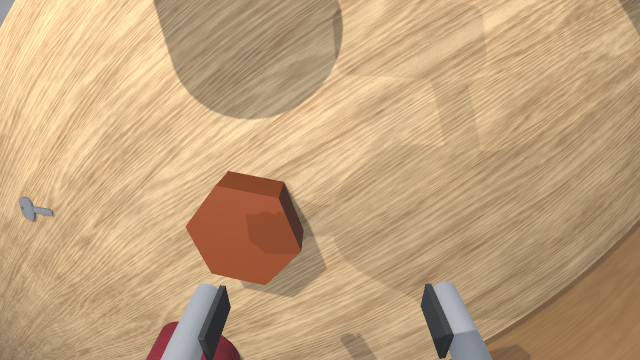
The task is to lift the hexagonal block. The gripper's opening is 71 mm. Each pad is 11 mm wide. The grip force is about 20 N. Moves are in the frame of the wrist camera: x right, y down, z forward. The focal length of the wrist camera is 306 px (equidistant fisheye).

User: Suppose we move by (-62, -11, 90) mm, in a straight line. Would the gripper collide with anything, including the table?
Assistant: Yes.

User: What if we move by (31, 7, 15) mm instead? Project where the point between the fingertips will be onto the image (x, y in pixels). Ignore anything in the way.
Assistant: (398, 299)

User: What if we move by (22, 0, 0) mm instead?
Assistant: (385, 297)

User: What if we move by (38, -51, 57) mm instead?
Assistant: (395, 164)

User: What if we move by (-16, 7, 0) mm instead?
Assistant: (280, 315)
